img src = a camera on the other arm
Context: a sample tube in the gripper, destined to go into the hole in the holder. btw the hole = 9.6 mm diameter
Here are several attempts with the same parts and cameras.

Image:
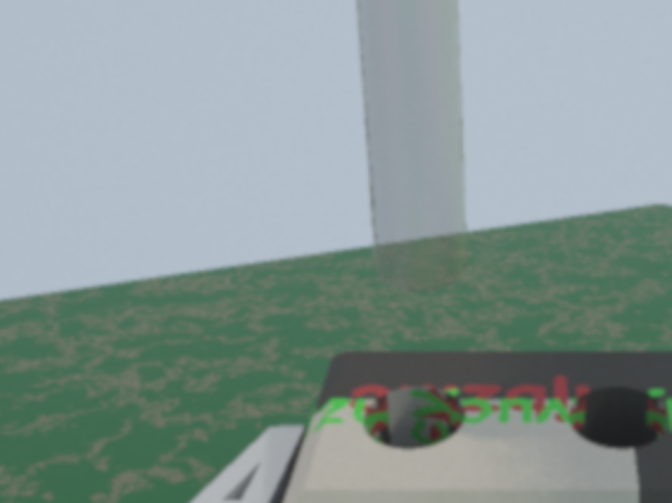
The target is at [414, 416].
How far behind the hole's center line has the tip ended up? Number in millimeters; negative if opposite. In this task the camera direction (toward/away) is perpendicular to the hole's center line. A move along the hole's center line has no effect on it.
0
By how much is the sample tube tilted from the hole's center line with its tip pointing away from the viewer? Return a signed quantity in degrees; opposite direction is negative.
-0.2
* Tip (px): [421, 271]
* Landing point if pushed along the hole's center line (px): [429, 413]

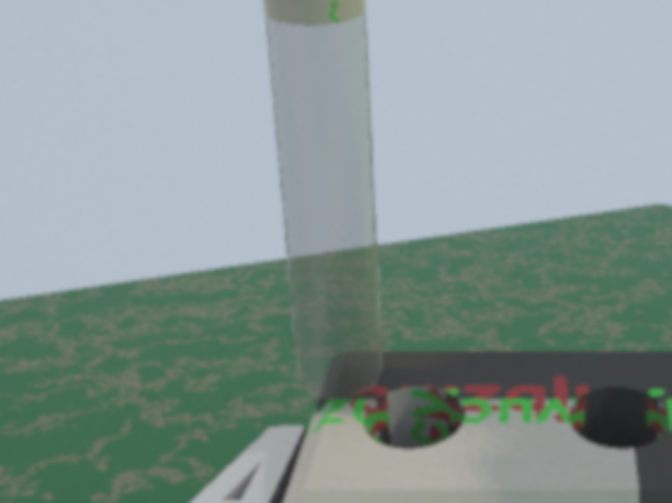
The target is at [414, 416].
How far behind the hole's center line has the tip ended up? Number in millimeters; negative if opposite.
6
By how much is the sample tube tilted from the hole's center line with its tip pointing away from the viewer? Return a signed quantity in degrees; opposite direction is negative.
4.1
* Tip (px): [340, 376]
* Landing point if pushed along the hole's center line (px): [342, 388]

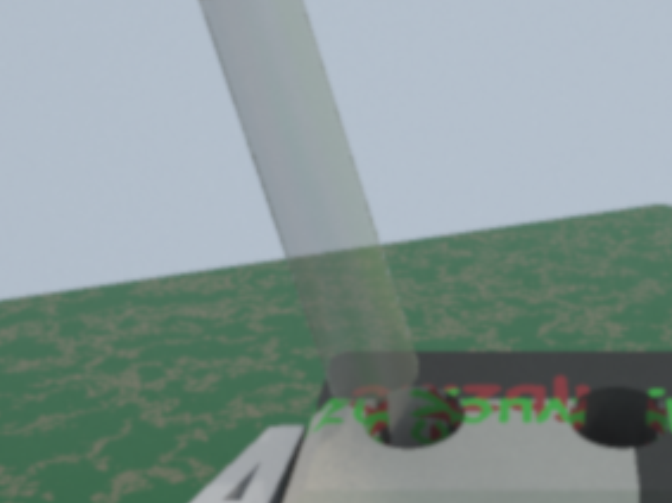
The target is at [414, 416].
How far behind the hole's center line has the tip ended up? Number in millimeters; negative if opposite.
-1
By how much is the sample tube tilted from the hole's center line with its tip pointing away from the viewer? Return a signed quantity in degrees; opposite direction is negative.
-11.7
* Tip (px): [378, 386]
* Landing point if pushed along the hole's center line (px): [381, 424]
